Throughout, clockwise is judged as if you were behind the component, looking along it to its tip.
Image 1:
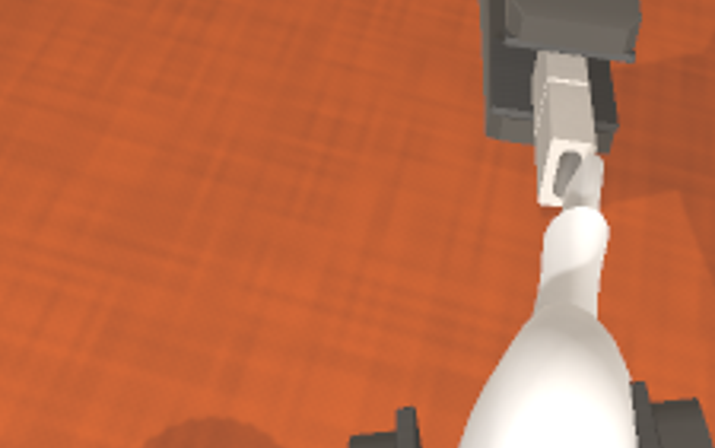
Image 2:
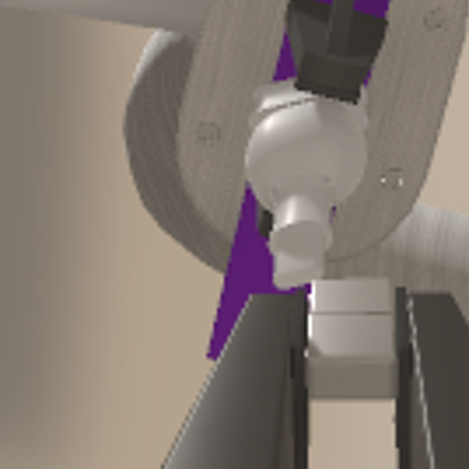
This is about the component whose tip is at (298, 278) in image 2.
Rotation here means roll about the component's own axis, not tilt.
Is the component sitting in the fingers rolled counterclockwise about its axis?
no
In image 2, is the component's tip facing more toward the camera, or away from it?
toward
